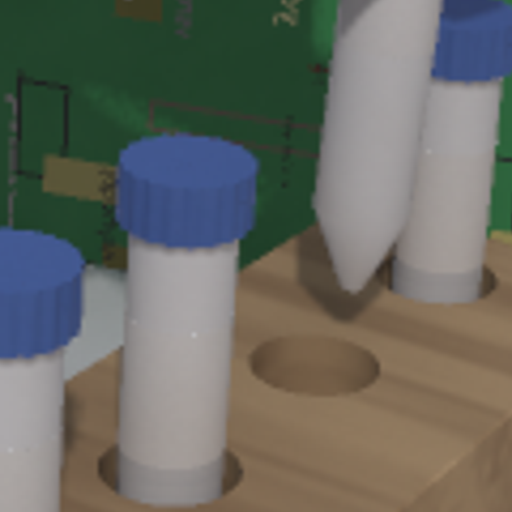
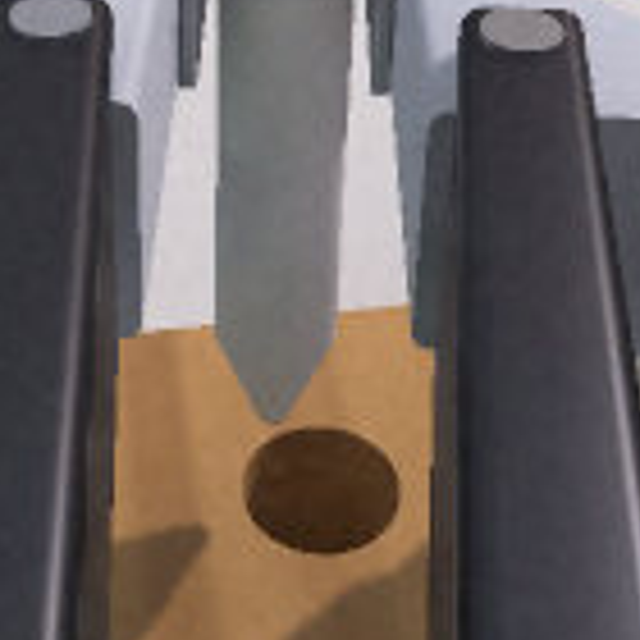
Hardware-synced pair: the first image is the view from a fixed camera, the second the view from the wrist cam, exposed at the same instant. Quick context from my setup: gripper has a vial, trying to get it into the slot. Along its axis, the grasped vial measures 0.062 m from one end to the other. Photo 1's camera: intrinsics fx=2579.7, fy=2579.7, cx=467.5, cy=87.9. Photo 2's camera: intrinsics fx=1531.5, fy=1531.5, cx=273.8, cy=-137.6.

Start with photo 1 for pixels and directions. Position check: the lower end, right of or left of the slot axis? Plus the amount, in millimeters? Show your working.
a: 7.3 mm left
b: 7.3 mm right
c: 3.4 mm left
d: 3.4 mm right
Lower end at (351, 285), slot at (314, 364)
Gap along the axis ≈ 8.6 mm
Pushed straight in, it lands at (345, 353)
Its miss has a component of 30.1 px right
Scale that way ≈ 8.81 px/mm
Offset = 30.1 / 8.81 = 3.4 mm
Final answer: d
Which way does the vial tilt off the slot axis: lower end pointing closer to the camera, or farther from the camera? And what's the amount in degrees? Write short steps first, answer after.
Lower end at (351, 285)
30 mm back along its center line: (384, 42)
If it were straight, that would be at (373, 37)
The difference has a component of 3.8 px closer to the camera
At about 3.16 px/mm, that's 3.8 / 3.16 = 1.2 mm
Its tail end leans asin(1.2 / 30) = 2° that way, so its lower end points farther from the camera
Final answer: Farther, 2°
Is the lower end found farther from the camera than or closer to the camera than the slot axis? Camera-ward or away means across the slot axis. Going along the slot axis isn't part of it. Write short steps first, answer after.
Photo 1: lower end at (351, 285), slot at (314, 364)
Photo 2: lower end at (272, 414), slot at (321, 487)
Let g be the gap along the axis, d the offset away from photo 1's camera, and s the offset to the right in photo 1
s ≈ 3.4 mm
In photo 1 it looks 9.2 mm out along the axis: 0.89 g + 0.46 d = 9.2
In photo 2 it looks 6.0 mm out along the axis: 0.67 g - 0.5 d + 0.55 s = 6.0
Solving: g = 8.6 mm, d = 3.3 mm
Final answer: Farther
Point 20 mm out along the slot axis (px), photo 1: (327, 203)
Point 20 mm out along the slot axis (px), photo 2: (329, 324)
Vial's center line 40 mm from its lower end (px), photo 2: (285, 29)
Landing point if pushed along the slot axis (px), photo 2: (270, 481)
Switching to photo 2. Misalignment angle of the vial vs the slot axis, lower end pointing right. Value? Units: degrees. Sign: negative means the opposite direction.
0
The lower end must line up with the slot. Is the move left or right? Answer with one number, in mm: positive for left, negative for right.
-4.8
